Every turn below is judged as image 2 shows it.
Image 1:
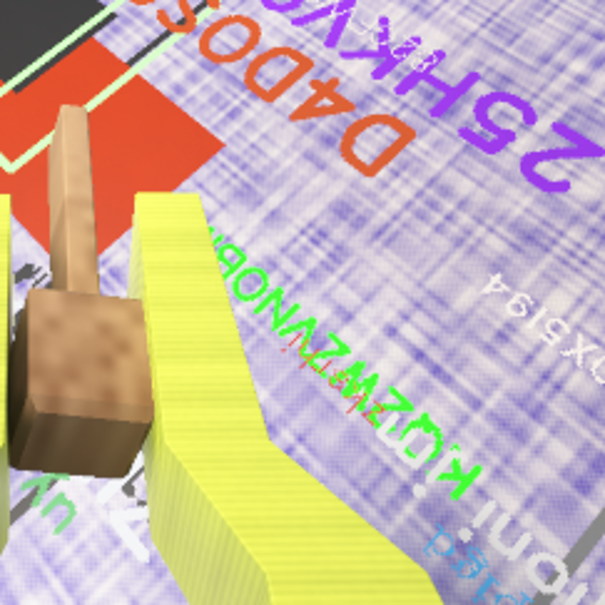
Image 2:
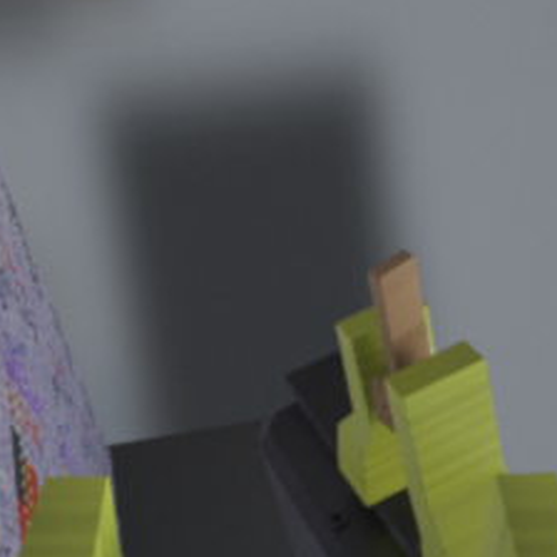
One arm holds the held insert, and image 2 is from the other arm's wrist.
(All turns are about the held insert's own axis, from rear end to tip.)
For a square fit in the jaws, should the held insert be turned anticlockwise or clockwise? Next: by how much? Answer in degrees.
Clockwise, 11°

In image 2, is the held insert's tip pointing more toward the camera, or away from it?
Toward

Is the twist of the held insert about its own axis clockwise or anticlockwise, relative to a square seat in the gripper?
Anticlockwise
